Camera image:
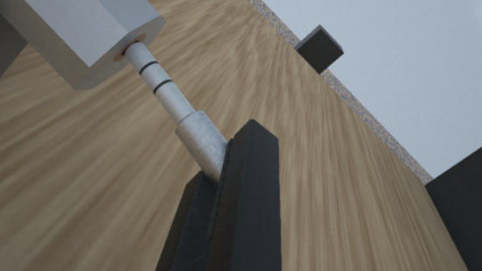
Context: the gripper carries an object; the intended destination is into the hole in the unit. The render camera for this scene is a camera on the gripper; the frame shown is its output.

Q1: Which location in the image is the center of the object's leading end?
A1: (132, 47)

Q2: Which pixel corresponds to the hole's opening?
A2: (129, 47)

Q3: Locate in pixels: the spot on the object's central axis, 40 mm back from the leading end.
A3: (210, 150)

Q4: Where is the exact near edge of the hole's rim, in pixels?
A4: (128, 46)

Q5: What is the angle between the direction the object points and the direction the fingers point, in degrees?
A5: 61°

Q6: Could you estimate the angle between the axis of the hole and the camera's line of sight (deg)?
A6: 78°

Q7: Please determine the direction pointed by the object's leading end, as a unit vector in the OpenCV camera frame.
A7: [-0.64, -0.70, 0.32]

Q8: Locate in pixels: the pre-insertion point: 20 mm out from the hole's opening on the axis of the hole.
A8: (174, 94)

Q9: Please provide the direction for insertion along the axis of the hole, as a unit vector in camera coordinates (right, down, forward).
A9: [-0.69, -0.73, -0.02]

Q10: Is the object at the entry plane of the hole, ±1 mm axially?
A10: yes

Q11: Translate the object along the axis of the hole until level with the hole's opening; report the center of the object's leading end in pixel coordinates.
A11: (130, 45)

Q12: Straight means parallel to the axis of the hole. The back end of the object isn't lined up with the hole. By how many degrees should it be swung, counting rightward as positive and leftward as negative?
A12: +6°

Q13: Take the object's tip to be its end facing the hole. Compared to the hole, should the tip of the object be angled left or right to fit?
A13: Left.

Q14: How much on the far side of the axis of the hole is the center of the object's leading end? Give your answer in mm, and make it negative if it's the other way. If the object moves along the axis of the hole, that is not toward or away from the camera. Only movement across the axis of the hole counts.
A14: -1.7

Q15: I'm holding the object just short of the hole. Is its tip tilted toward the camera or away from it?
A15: Away from the camera.

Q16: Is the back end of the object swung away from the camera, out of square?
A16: No
